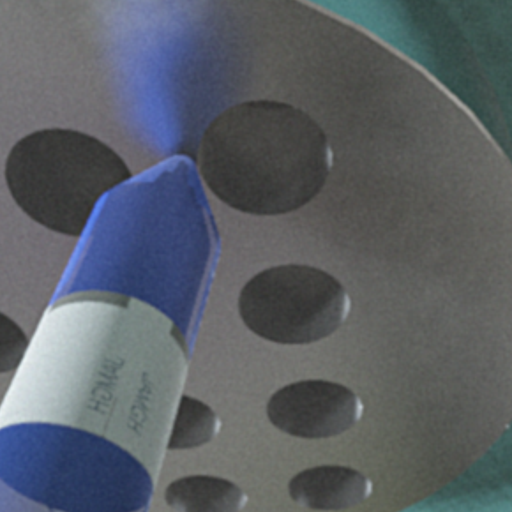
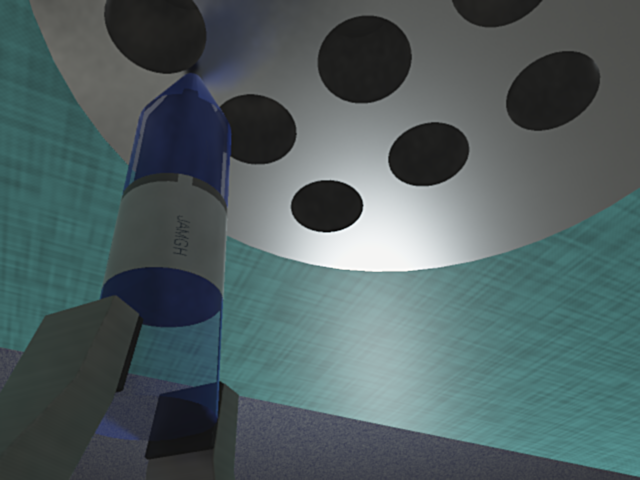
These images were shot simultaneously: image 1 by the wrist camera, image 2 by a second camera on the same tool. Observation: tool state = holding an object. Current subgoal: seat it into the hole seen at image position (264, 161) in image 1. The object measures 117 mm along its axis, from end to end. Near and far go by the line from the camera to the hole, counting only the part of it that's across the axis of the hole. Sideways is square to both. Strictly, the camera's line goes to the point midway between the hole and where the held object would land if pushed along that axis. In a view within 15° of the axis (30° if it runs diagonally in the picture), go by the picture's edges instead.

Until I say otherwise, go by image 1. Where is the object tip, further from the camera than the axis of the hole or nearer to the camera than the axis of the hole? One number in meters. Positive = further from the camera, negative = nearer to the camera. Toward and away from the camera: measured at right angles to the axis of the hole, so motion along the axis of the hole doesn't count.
0.0031
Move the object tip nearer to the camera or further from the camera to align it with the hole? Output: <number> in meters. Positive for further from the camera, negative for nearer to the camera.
-0.0031
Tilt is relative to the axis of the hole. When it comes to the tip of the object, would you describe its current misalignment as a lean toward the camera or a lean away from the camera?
Toward
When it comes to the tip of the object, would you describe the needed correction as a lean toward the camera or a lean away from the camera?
Away
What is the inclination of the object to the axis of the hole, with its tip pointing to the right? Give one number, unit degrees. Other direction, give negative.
7
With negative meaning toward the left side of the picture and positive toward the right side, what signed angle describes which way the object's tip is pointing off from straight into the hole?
+7°
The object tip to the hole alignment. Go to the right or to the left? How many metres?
0.0196 m right
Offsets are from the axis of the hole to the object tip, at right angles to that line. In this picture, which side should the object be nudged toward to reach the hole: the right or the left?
It should be nudged toward the right.
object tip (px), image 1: [182, 167]
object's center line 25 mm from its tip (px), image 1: [157, 234]
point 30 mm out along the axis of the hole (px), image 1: [260, 240]
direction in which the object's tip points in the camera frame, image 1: [0.13, -0.76, 0.64]
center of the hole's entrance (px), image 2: [156, 28]
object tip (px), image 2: [192, 82]
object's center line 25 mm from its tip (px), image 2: [185, 129]
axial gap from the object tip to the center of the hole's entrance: 0.0028 m
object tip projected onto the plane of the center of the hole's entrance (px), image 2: [193, 77]
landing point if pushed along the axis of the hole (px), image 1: [183, 161]
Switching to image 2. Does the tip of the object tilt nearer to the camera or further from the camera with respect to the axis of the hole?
nearer
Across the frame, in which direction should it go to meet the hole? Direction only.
left
